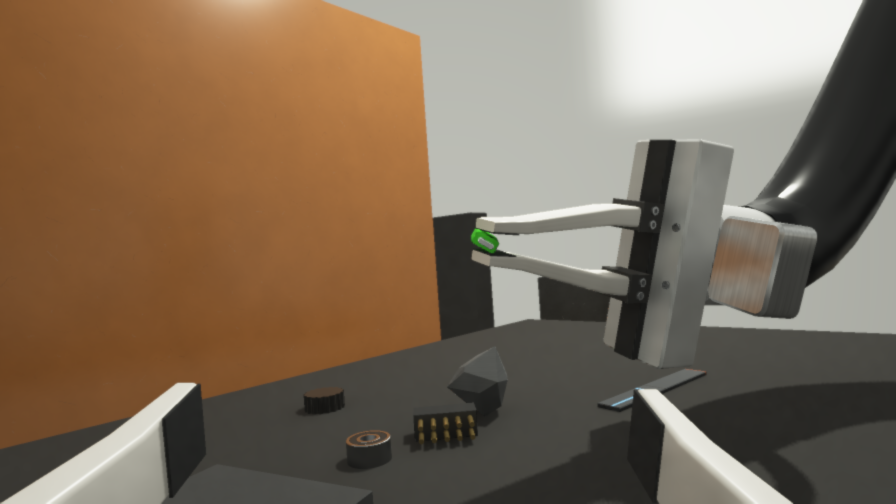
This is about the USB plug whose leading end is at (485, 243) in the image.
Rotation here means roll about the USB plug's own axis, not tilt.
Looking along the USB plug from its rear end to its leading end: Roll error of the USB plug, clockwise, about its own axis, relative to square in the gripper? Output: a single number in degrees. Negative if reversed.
-23

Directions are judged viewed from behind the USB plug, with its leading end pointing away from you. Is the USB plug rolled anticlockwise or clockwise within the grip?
Anticlockwise

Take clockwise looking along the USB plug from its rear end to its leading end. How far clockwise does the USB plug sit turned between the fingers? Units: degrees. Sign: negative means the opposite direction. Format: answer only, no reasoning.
-23

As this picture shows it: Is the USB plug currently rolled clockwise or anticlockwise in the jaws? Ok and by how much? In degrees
23° clockwise
